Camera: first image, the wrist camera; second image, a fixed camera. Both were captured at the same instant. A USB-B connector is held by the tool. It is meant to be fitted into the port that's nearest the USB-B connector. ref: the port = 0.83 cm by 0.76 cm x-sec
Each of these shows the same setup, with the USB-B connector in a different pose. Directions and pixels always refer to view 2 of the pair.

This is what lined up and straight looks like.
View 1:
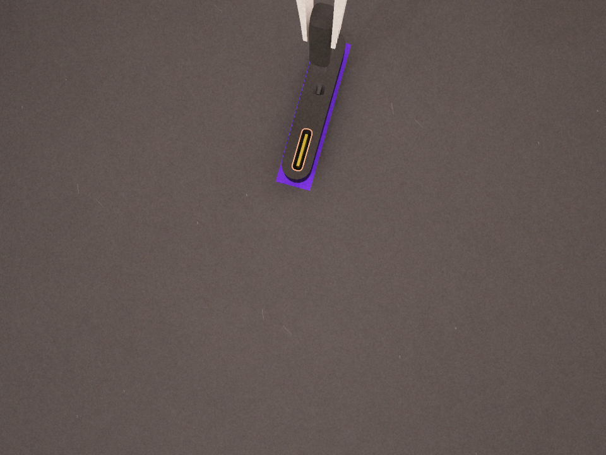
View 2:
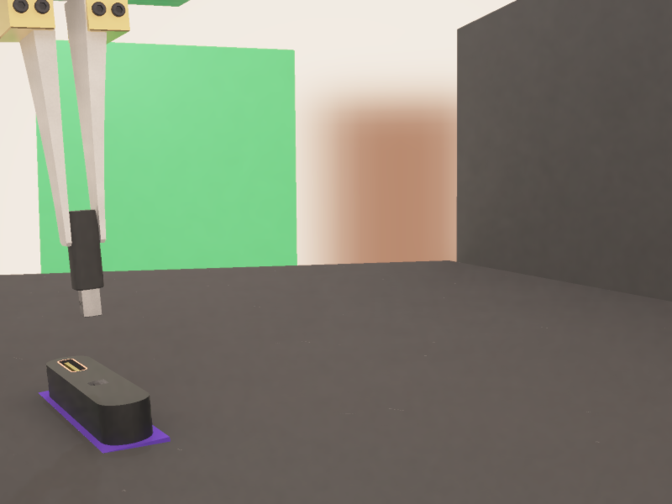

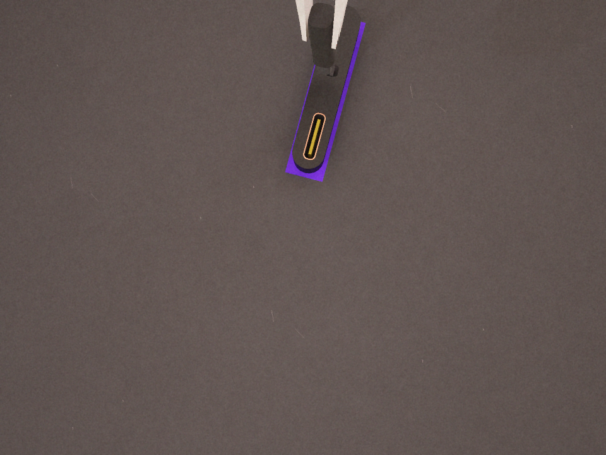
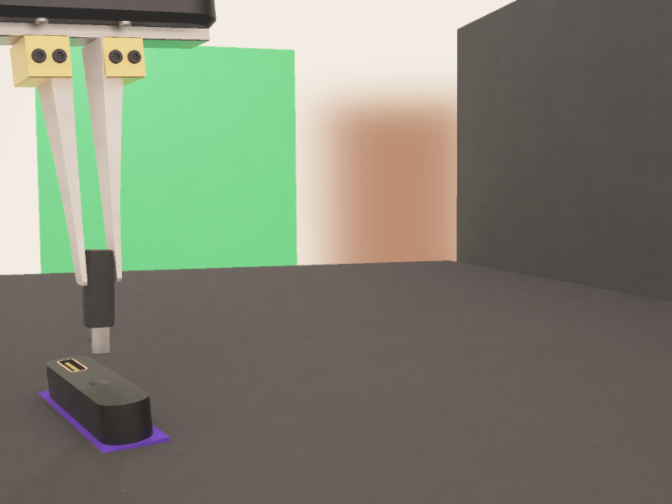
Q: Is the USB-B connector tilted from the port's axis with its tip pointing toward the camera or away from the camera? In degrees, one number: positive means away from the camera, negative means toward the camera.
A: -1

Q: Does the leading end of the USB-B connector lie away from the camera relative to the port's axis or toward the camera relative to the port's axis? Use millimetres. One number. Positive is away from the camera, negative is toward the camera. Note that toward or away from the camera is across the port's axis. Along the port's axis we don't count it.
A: 6.7

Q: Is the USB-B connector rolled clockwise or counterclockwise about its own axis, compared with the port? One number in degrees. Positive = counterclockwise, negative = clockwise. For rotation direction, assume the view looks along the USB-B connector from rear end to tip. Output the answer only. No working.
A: -1

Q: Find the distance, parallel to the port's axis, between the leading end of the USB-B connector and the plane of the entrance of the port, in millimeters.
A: 11.9 mm

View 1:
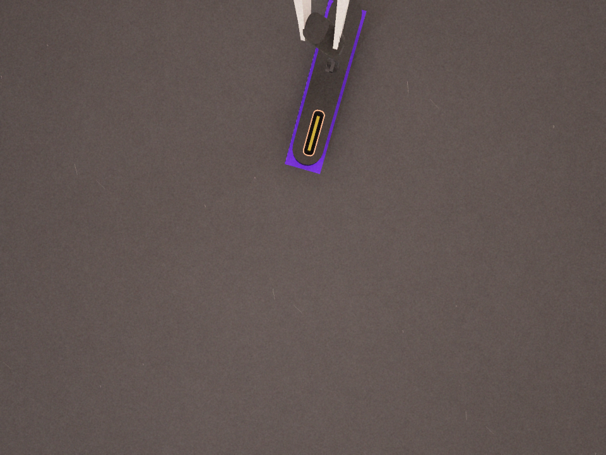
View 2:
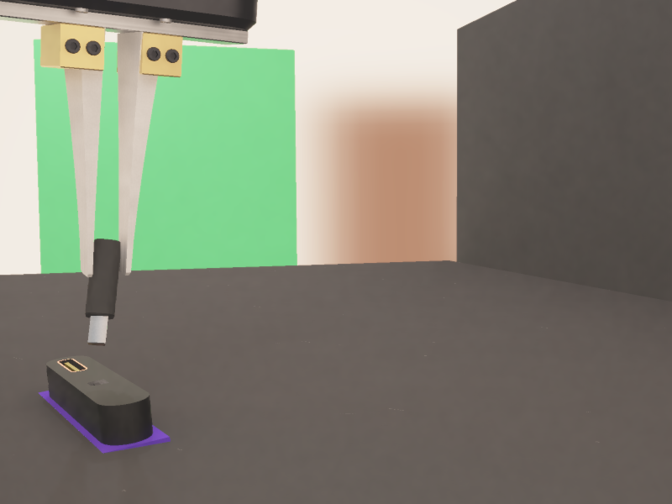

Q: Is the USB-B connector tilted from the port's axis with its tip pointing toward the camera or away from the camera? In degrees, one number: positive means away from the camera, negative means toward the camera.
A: -19

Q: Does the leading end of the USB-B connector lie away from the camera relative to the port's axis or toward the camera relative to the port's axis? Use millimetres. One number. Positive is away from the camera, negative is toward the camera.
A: -4.3

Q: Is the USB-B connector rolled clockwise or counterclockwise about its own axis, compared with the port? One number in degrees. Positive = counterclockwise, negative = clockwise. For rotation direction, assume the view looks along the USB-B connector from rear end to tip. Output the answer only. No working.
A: -17

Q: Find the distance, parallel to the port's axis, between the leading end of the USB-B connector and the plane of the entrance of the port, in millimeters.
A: 17.8 mm
